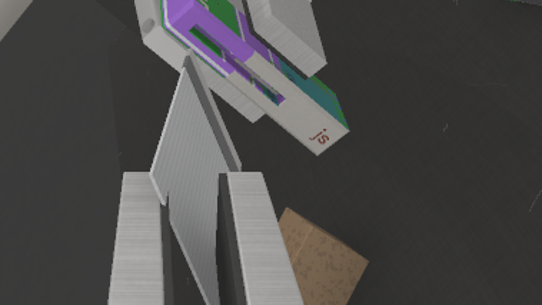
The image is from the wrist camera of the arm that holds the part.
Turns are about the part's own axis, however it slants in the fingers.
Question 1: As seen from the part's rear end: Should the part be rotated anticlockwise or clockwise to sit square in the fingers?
Clockwise

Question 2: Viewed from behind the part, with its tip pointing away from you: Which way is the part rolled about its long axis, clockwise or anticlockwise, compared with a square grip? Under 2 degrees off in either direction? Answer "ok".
Anticlockwise

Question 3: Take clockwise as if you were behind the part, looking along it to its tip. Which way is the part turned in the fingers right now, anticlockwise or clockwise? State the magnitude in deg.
23 degrees anticlockwise

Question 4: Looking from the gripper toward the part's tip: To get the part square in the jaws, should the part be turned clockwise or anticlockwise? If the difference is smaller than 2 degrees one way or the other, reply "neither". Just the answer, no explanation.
Clockwise
